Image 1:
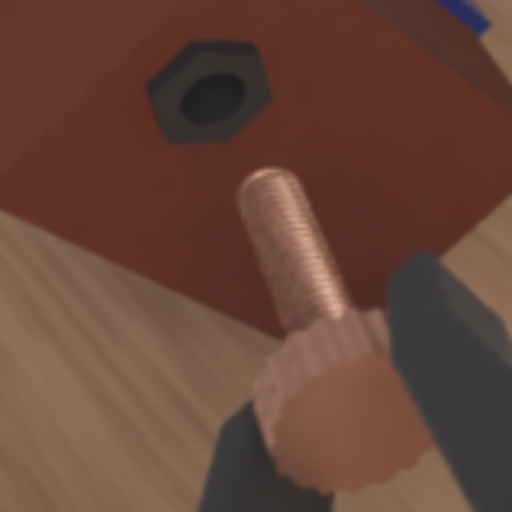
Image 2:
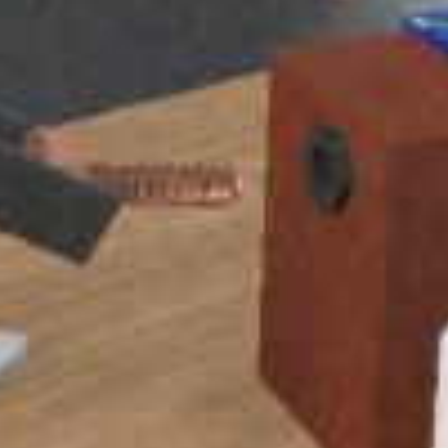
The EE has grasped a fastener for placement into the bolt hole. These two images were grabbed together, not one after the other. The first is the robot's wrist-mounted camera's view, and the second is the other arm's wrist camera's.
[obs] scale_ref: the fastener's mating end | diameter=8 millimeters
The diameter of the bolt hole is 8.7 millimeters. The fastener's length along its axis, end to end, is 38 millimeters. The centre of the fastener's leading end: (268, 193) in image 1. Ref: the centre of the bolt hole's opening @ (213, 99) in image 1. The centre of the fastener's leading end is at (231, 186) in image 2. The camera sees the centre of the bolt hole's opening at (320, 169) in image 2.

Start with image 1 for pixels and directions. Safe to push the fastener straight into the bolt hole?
Not yet. Tilt the fastener's rear end 3 degrees to the right and 9 degrees away from the viewer, pivoting on its leading end. Shift the fastener 0.8 mm to the left. Then guide it straight in.
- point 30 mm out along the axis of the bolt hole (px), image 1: (297, 266)
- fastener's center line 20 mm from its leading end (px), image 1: (313, 303)
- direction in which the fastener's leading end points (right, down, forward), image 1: [-0.29, -0.49, 0.82]
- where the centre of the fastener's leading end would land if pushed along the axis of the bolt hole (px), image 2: (322, 173)
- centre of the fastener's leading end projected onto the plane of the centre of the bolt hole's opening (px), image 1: (219, 96)
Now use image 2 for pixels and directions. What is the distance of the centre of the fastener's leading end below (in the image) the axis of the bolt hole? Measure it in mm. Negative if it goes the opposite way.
0.7
